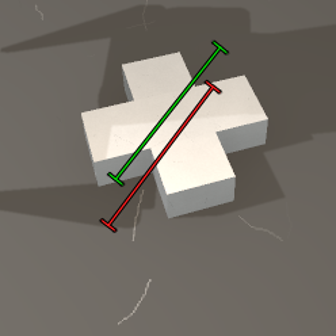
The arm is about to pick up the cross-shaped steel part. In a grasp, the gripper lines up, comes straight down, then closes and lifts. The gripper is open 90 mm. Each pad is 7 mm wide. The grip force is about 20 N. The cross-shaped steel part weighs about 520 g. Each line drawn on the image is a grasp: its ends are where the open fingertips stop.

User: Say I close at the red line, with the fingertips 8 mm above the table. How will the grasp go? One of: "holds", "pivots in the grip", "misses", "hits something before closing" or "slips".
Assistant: holds
